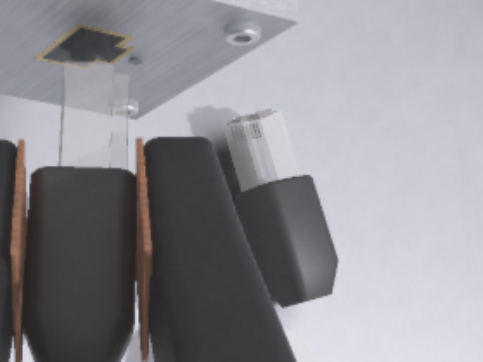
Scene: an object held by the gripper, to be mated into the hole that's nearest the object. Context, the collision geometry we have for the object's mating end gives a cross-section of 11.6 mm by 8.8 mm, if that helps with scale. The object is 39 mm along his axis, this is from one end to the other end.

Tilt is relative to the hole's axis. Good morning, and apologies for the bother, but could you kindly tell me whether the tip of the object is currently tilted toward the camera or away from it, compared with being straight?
Away
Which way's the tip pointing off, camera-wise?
Away from the camera.
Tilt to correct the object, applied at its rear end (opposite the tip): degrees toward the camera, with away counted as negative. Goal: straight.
-3°
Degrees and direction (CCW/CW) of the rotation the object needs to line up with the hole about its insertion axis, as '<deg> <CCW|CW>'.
28 CW
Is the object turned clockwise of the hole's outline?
No.
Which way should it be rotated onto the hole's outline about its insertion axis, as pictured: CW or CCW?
CW
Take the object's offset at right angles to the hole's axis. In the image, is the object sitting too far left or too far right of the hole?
Right
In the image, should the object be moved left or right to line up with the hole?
Left
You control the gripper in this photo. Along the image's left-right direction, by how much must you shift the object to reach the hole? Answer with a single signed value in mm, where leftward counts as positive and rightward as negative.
+0.8 mm
